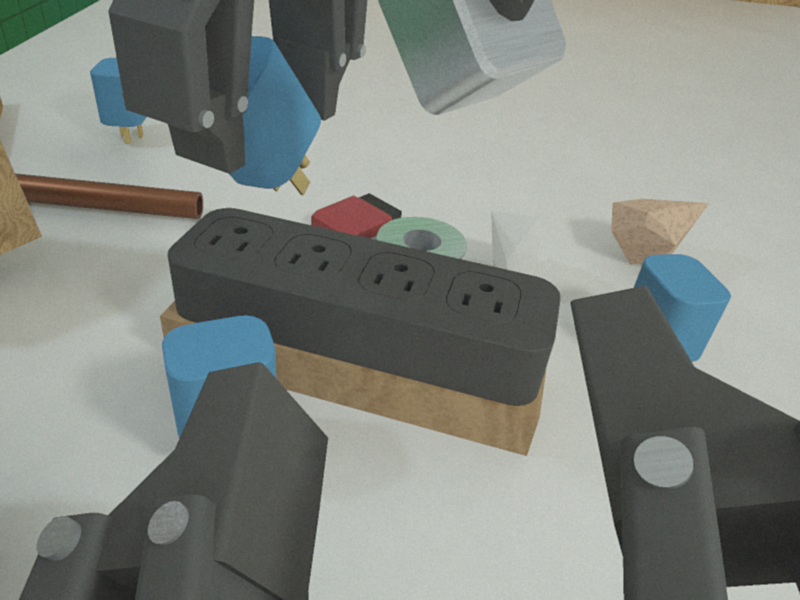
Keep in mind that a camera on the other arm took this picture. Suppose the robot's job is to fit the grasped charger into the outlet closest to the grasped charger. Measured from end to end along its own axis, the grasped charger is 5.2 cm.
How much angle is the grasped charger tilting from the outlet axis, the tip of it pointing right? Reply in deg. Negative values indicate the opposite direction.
26
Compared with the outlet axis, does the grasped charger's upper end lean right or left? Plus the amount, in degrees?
Left, 26°
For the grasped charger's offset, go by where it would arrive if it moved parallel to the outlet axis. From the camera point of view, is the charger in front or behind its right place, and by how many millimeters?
Behind, 3.0 mm
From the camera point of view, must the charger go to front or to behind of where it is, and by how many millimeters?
To front, 3.0 mm
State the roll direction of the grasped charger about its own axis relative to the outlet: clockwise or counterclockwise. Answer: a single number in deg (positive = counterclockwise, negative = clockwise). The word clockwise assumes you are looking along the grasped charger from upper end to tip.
-10
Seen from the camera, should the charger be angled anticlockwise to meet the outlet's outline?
Yes
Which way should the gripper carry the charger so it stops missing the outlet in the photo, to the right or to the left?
It should carry it to the right.
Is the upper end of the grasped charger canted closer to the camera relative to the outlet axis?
Yes
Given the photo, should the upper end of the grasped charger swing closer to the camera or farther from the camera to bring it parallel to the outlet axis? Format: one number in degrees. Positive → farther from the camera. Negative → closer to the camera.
21
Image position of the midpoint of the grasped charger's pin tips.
(298, 176)
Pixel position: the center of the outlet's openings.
(313, 255)
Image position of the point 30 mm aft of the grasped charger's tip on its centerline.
(259, 123)
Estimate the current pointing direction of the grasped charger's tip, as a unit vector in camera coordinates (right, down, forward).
[0.33, 0.46, 0.82]
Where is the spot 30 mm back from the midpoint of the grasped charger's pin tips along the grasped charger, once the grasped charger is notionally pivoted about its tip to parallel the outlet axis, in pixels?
(297, 101)
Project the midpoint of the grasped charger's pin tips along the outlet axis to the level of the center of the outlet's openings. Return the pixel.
(299, 251)
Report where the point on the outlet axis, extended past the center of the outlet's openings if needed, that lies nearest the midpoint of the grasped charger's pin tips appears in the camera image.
(314, 180)
